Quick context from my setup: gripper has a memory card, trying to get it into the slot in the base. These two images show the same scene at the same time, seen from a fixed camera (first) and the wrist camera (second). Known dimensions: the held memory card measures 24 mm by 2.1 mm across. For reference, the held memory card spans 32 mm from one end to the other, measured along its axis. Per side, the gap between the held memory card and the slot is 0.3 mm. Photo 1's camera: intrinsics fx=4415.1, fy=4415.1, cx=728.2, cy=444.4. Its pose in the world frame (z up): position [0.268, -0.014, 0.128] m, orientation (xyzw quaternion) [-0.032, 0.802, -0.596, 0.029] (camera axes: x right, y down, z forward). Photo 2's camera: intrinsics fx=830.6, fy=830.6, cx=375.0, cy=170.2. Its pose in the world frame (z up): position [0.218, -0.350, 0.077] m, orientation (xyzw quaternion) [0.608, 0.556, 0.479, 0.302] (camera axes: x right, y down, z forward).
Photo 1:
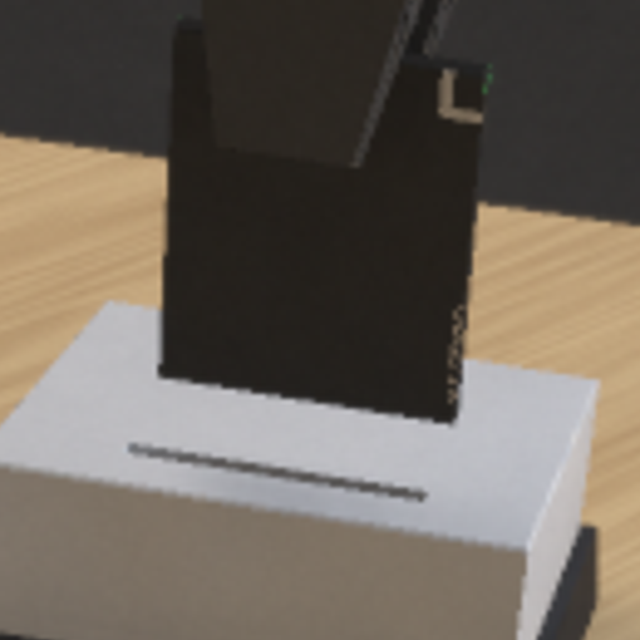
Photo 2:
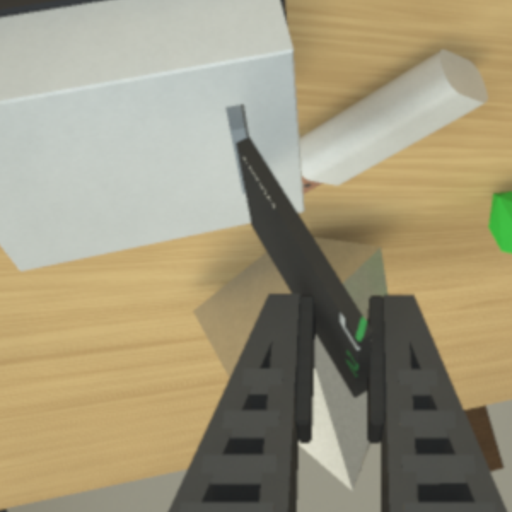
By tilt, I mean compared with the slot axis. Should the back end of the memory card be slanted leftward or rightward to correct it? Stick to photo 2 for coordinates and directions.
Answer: It should be slanted leftward.

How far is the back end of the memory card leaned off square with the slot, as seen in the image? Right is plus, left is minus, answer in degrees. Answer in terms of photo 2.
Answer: 17°

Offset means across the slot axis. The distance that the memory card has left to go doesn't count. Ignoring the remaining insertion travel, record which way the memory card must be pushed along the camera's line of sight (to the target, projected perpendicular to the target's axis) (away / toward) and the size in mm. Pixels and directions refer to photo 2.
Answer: Away, 1.9 mm

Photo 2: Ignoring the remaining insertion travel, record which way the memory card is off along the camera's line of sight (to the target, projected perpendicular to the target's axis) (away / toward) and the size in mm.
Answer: Toward, 1.9 mm

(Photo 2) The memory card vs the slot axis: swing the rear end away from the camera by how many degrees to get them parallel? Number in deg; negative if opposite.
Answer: 0
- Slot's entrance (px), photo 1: (276, 472)
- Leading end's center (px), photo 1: (308, 395)
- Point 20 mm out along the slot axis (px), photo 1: (304, 233)
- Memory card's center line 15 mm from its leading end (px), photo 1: (319, 236)
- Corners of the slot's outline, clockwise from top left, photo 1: (129, 443), (428, 491), (423, 501), (122, 452)
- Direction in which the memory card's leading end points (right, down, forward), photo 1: [-0.11, 0.82, 0.56]
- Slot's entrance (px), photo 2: (243, 152)
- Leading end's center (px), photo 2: (250, 184)
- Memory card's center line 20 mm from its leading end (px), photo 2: (317, 294)
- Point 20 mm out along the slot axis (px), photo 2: (268, 270)
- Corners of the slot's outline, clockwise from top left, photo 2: (225, 107), (244, 103), (258, 191), (242, 194)
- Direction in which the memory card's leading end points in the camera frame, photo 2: [-0.52, -0.74, 0.42]
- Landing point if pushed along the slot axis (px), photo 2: (241, 146)
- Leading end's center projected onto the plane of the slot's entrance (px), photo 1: (299, 475)

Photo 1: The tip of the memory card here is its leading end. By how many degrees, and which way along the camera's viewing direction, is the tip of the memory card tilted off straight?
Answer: 17° away from the camera

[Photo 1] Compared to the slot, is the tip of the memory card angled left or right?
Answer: Right.

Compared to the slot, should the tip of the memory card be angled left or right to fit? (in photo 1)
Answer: Left.

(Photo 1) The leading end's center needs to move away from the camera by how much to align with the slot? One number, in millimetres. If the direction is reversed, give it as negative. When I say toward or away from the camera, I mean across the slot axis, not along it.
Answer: 0.3
